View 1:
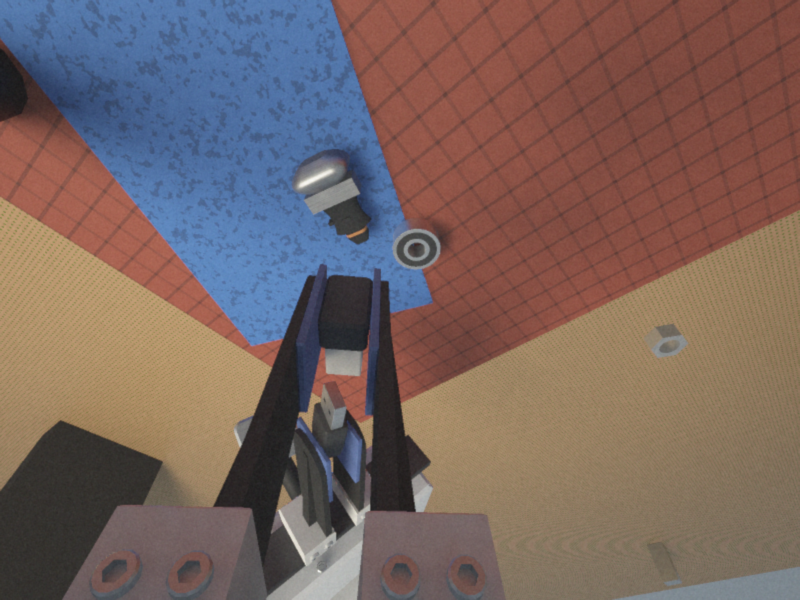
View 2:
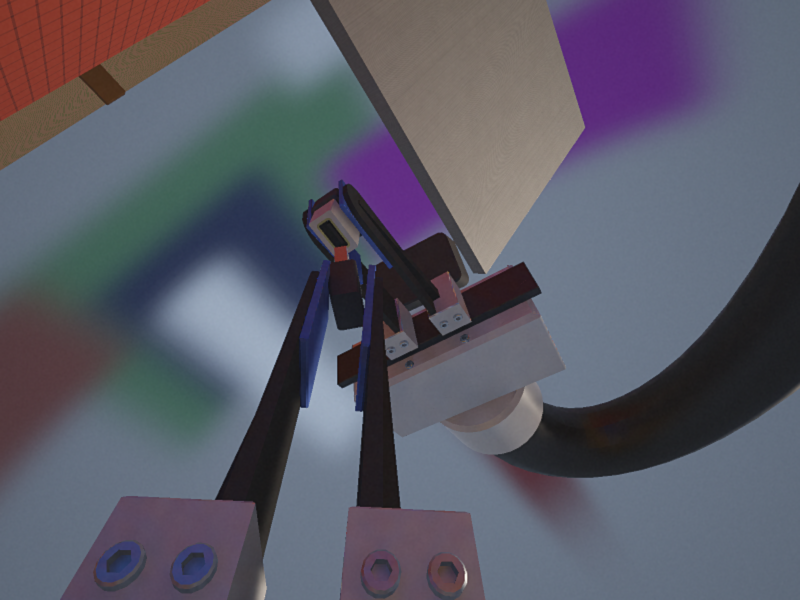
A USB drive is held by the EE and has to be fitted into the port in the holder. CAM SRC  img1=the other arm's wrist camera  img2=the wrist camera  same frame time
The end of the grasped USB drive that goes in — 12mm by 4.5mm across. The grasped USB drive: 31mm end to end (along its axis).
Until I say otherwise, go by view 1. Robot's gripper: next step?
Swing the USB drive's back end 7° to the right and 5° away from the viewer, pivoting on its tip. Twist it 27° anticlockwise, as seen from its back end. Shift the USB drive 4.0 mm to the right and 4.1 mm away from the viewer. Then push it straight in.
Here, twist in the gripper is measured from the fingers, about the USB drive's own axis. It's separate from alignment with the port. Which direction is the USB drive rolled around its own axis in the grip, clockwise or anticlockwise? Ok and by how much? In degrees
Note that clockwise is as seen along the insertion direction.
13° anticlockwise
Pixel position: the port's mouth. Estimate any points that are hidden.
[346, 351]
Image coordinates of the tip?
[334, 394]
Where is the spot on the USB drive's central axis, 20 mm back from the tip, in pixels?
[329, 427]
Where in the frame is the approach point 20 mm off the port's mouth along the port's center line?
[346, 386]
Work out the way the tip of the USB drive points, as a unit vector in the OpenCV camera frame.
[0.21, -0.77, -0.60]
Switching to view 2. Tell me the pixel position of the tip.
[343, 261]
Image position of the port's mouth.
[333, 235]
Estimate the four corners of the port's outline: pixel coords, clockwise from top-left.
[318, 226], [328, 219], [348, 244], [338, 251]
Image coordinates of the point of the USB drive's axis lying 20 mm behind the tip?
[346, 291]
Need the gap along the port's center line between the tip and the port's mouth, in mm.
18.5
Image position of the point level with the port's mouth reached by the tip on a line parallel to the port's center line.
[347, 240]
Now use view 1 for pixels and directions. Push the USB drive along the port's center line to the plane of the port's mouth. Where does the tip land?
[334, 362]
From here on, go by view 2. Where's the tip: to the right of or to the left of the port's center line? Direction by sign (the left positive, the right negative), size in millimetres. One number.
-5.7
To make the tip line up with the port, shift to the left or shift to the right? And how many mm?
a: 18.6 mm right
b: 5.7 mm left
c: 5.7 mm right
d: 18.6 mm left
b
